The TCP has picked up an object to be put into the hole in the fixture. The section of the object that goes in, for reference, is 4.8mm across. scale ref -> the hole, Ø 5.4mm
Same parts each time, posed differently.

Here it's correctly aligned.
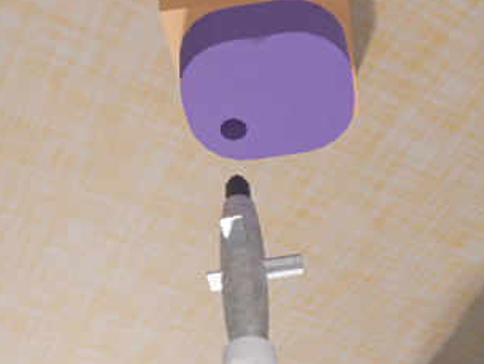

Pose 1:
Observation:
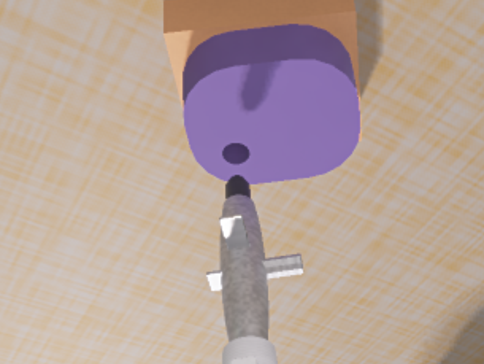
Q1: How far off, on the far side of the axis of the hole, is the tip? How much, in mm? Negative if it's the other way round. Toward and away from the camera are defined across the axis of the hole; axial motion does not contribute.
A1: -0.3

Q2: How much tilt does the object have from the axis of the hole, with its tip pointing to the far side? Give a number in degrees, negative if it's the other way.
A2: 0.0
